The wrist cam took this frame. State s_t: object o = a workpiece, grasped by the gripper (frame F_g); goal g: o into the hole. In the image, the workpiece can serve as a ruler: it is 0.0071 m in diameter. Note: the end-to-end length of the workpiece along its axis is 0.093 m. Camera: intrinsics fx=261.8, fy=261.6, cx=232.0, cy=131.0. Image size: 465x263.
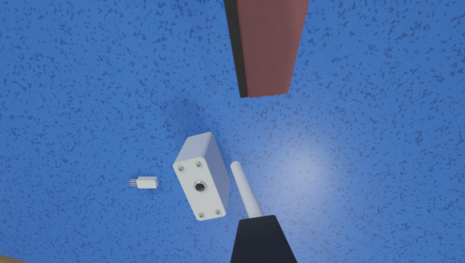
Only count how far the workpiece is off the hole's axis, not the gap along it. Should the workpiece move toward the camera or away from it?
away
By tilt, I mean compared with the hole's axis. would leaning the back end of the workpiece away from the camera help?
yes
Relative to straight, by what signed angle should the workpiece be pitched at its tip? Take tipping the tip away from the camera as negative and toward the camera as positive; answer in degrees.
+7°
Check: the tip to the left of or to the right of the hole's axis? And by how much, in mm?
Right, 21.1 mm
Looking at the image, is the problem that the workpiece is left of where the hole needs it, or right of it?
It's right of it.
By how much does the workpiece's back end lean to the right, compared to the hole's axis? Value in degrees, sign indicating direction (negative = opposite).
13
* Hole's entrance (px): (200, 187)
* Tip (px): (235, 165)
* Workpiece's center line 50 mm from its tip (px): (255, 213)
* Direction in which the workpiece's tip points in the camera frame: [-0.18, -0.34, 0.92]
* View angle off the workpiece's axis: 30 degrees
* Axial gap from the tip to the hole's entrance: 7.0 mm
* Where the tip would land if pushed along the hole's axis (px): (236, 160)
